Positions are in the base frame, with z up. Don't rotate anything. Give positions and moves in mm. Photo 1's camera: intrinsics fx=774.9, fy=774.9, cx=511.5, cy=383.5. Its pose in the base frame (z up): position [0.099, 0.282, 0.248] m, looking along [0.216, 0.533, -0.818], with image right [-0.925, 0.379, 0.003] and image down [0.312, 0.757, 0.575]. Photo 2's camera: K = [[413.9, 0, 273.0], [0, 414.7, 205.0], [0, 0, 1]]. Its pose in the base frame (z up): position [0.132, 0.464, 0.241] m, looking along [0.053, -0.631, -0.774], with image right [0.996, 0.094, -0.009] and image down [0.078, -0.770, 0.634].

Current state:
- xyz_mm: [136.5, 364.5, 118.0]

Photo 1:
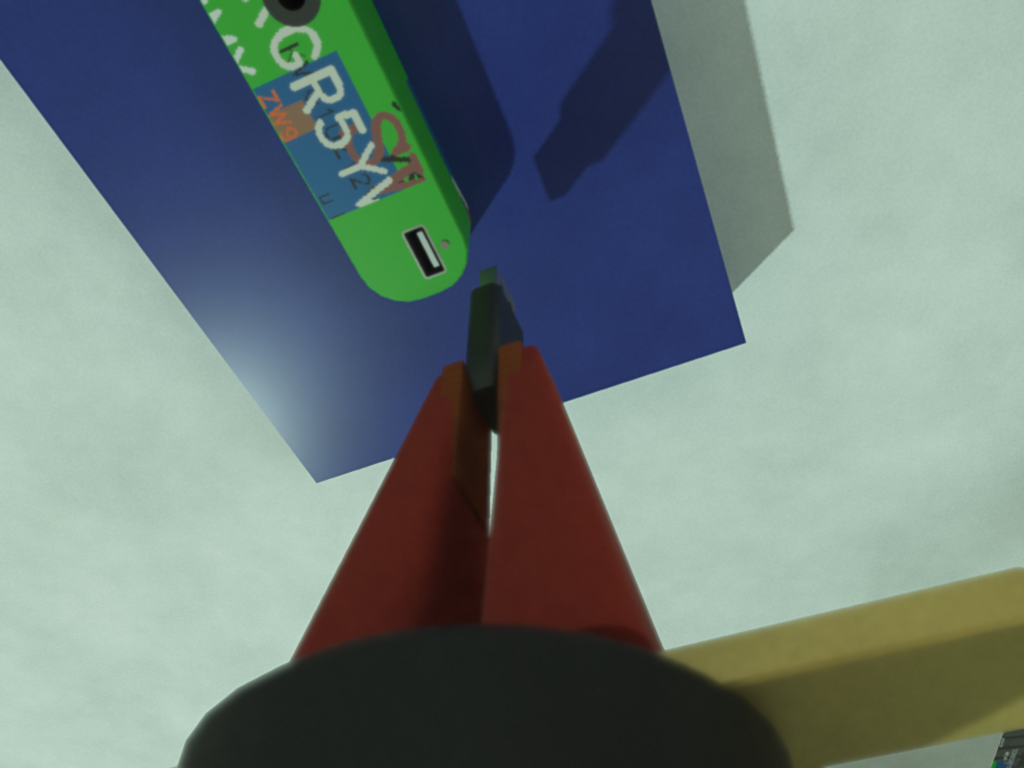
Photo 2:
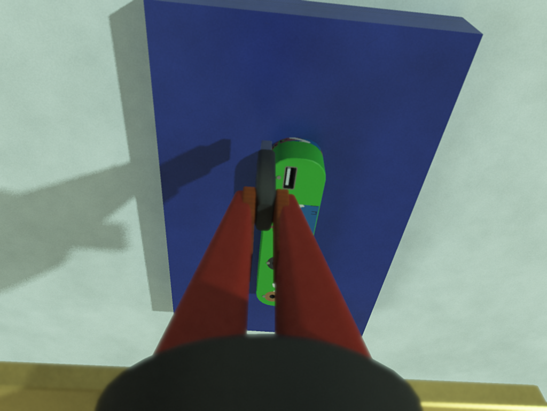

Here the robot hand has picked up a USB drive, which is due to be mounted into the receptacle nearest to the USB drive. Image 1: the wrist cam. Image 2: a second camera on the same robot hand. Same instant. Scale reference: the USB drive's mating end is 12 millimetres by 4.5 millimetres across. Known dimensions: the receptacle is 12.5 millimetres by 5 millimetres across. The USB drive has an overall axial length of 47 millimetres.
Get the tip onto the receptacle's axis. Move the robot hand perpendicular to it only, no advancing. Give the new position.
[149.4, 349.9, 118.0]
